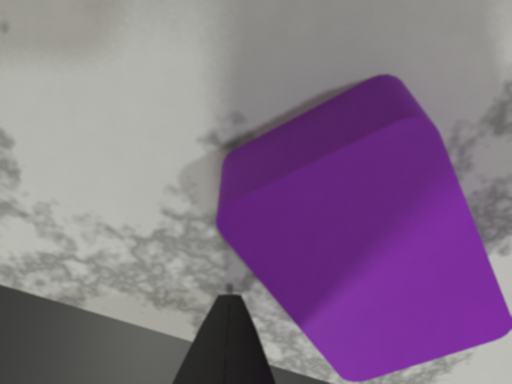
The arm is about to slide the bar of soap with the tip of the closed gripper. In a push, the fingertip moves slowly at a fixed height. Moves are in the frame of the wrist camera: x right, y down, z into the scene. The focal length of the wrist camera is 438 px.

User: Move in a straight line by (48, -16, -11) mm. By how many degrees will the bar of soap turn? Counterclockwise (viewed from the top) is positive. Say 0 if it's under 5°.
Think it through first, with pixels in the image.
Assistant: The push goes from (230, 304) to (389, 260).
In the image, it goes mostly right.
The center of mass is at (368, 249). Projected to the push's height, it's at (363, 232).
The push's line passes below the center of mass.
Pushing right, below the center of mass, turns it counterclockwise.
Answer: 36

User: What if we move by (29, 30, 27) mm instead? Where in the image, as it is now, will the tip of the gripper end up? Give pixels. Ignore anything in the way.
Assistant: (310, 363)
